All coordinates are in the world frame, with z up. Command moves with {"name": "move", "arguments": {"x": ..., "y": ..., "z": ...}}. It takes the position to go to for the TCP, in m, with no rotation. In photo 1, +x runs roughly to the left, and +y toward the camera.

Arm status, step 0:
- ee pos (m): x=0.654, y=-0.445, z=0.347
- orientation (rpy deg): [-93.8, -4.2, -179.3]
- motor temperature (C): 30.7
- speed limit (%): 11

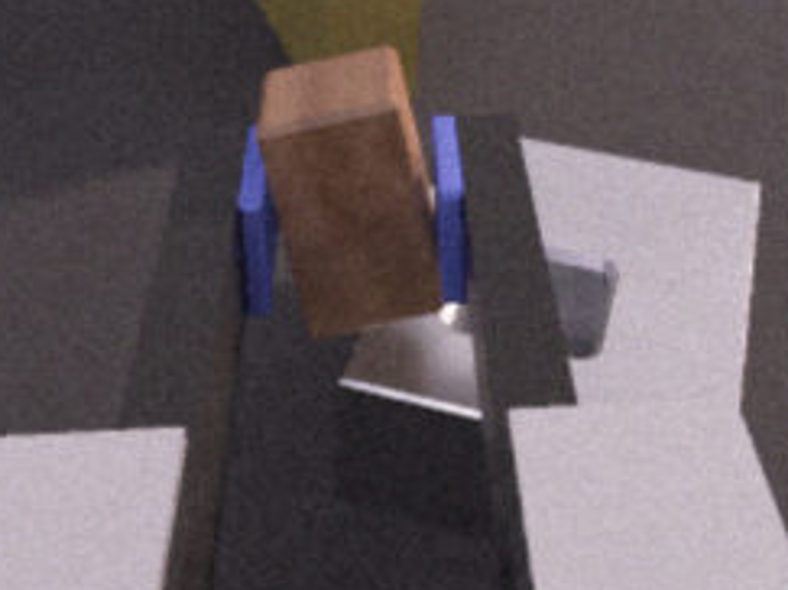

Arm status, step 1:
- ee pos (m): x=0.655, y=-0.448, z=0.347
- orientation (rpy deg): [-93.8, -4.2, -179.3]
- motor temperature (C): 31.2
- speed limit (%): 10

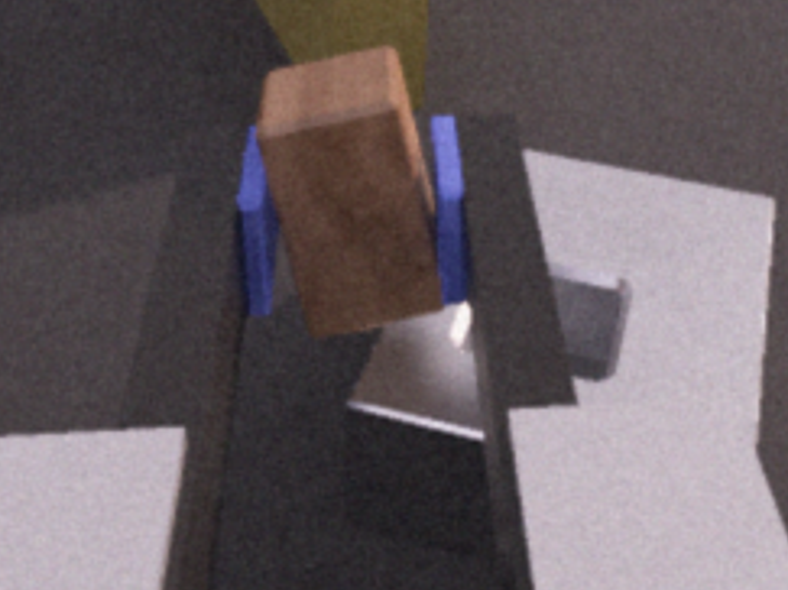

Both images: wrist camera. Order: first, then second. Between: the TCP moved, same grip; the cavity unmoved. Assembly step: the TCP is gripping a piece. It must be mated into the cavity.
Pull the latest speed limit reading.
10%

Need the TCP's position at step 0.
x=0.654, y=-0.445, z=0.347

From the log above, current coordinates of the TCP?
x=0.655, y=-0.448, z=0.347

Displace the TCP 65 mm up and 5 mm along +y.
{"name": "move", "arguments": {"x": 0.655, "y": -0.443, "z": 0.412}}
